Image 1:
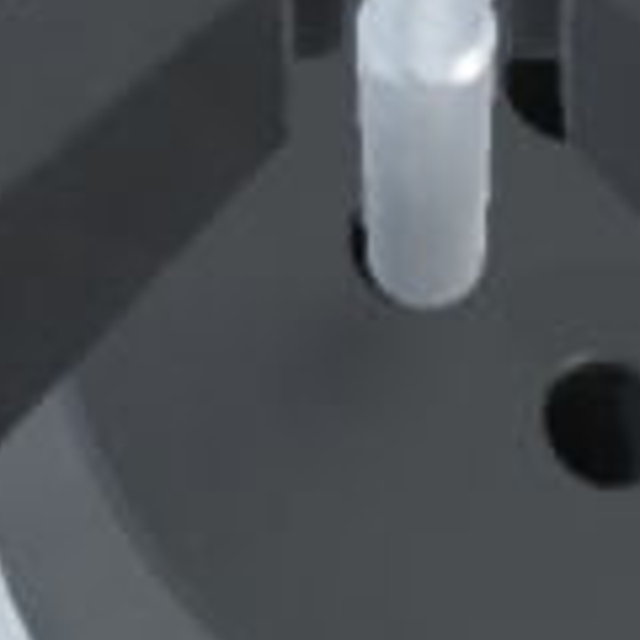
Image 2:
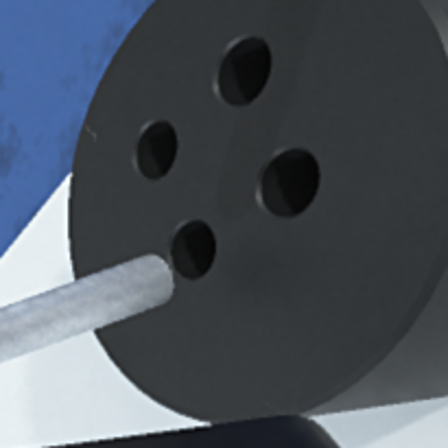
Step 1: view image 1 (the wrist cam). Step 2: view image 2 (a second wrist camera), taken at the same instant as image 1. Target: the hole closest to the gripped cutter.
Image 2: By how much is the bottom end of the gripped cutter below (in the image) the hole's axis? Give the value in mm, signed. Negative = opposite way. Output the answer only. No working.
3.7
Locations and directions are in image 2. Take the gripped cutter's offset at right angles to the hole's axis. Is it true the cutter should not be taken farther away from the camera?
No
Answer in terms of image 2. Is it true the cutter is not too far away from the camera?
Yes
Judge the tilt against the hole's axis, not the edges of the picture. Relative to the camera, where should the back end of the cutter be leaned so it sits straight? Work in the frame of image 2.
Toward the camera
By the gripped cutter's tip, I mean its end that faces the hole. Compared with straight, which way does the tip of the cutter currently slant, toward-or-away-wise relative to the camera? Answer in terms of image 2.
Toward the camera
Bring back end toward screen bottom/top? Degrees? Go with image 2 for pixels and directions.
Toward screen top, 14°
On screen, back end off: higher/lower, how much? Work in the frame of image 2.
Lower, 14°
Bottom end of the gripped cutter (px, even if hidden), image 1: (426, 257)
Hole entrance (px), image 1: (413, 242)
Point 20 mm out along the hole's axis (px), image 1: (498, 117)
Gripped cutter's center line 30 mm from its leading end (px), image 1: (425, 44)
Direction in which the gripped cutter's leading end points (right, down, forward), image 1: [0.00, 0.54, 0.84]
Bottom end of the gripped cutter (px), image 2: (159, 277)
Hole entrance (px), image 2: (190, 250)
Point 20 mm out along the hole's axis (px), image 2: (79, 257)
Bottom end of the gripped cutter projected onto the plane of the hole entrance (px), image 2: (211, 274)
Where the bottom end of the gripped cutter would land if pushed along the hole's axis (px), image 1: (388, 310)
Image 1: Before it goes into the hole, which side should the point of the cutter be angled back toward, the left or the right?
It should be angled back toward the left.
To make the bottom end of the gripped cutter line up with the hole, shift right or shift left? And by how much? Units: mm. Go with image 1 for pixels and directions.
Right, 1.7 mm
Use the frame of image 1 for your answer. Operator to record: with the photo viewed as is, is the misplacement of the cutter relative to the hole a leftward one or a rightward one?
Leftward
